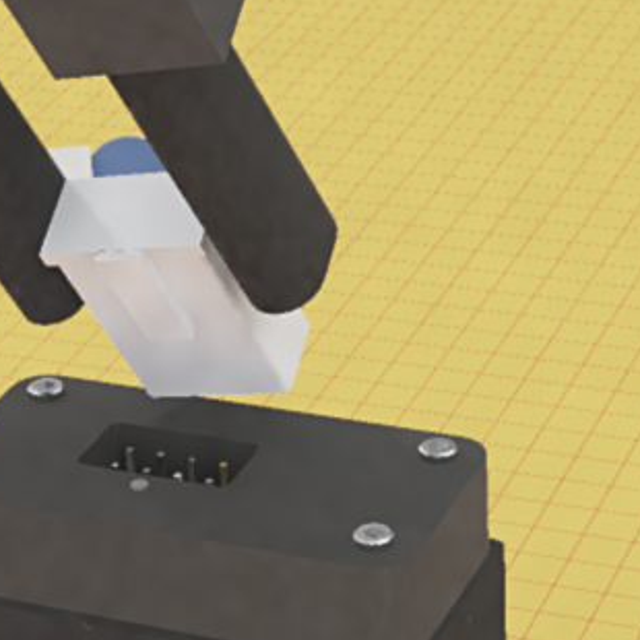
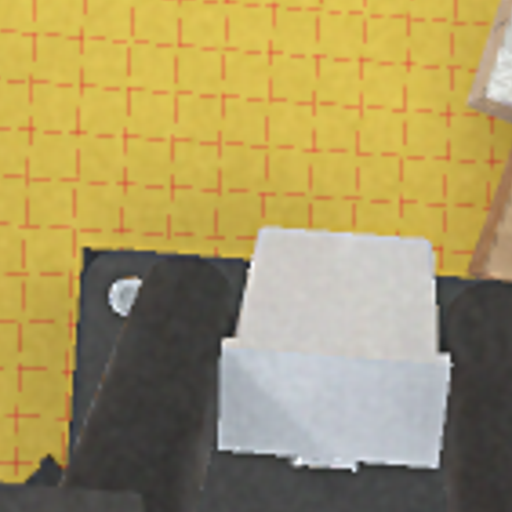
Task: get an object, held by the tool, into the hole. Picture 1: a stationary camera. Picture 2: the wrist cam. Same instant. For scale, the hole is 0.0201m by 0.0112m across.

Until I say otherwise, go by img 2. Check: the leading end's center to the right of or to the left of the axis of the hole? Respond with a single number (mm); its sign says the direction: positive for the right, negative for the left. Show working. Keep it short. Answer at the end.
Leading end at [342, 275], hole at [302, 389]
Gap along the axis ≈ 6.4 mm
Pushed straight in, it lands at [331, 276]
Its miss has a component of 29.1 px to the right
Scale that way ≈ 8.23 px/mm
Offset = 29.1 / 8.23 = 3.5 mm
So: 3.5
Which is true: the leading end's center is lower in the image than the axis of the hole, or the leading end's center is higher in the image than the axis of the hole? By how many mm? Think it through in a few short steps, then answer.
Leading end at [342, 275], hole at [302, 389]
Gap along the axis ≈ 6.4 mm
Pushed straight in, it lands at [331, 276]
Its miss has a component of 112.8 px toward the top of the picture
Scale that way ≈ 8.36 px/mm
Offset = 112.8 / 8.36 = 13.5 mm
So: 13.5 mm higher
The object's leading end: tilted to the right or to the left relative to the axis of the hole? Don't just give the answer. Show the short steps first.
Leading end at [342, 275]
20 mm back along its center line: [335, 360]
If it were straight, that would be at [380, 269]
The difference has a component of 39.9 px to the left
At about 9.8 px/mm, that's 39.9 / 9.8 = 4.1 mm
Its back end leans asin(4.1 / 20) = 12° that way, so its leading end points to the right
So: right
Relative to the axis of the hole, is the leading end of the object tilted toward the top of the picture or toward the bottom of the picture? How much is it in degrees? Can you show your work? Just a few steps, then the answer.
Leading end at [342, 275]
20 mm back along its center line: [335, 360]
If it were straight, that would be at [380, 269]
The difference has a component of 90.8 px toward the bottom of the picture
At about 10.0 px/mm, that's 90.8 / 10.0 = 9.1 mm
Its back end leans asin(9.1 / 20) = 27° that way, so its leading end points toward the top of the picture
So: 27° up
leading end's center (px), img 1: [229, 360]
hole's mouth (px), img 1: [168, 453]
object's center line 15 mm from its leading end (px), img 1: [180, 286]
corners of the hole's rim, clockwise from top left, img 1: [113, 421], [262, 444], [225, 488], [74, 463]
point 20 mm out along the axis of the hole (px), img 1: [157, 306]
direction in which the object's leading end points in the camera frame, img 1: [0.44, 0.58, 0.68]
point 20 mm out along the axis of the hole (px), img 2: [333, 401]
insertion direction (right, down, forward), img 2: [-0.15, -0.03, 0.99]
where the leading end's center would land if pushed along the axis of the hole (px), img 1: [232, 406]
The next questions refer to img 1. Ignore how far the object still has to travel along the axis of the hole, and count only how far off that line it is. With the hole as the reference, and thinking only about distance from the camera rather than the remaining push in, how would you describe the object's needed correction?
Closer to the camera
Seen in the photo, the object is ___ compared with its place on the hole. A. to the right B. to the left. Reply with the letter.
A
